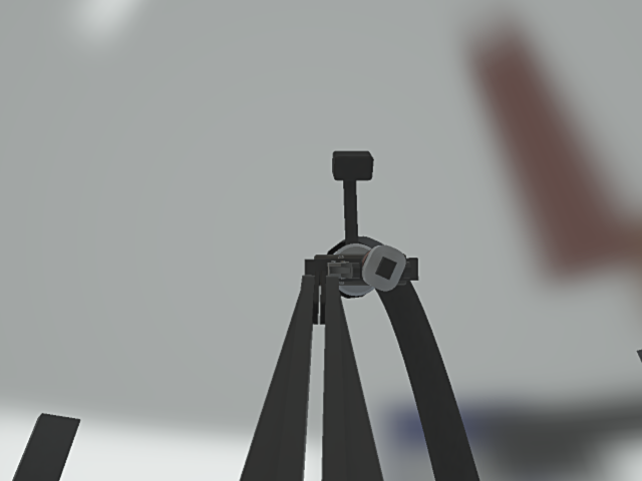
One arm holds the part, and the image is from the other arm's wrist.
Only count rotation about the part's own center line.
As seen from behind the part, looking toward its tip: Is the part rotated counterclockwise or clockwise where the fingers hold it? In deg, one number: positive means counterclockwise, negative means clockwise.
25
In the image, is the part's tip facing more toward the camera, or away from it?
toward
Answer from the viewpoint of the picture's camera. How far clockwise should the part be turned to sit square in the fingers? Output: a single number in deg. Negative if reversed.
-25
